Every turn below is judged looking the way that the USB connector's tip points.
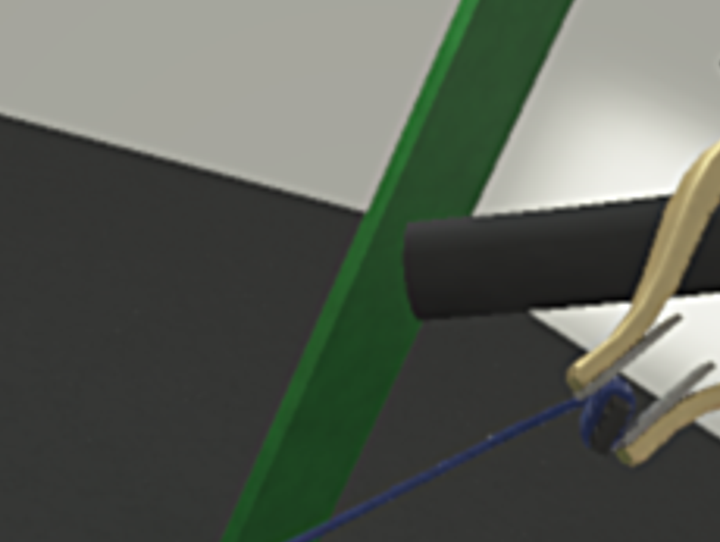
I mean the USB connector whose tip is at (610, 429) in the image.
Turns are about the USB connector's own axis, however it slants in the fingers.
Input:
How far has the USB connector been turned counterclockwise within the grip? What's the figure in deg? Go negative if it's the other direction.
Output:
-30
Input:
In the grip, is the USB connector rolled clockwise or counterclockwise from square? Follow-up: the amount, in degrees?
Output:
Clockwise, 30 degrees
